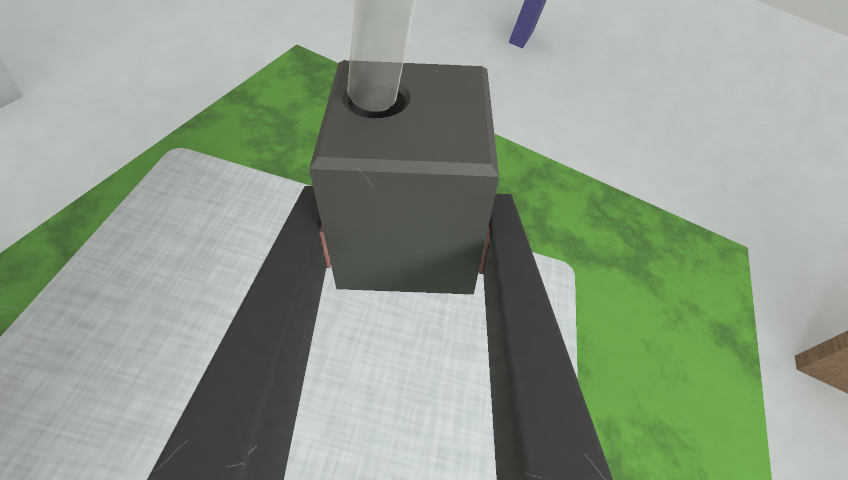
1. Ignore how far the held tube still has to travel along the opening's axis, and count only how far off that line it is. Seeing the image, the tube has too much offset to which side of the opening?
The left
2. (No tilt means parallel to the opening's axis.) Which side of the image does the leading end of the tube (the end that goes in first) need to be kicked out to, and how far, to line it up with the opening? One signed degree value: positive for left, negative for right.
-10°
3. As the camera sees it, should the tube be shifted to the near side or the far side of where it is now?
the far side
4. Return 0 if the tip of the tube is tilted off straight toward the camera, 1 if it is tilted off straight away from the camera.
1
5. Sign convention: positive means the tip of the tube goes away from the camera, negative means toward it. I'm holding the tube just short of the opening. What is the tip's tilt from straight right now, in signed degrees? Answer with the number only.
6
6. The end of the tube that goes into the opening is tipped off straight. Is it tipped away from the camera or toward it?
away
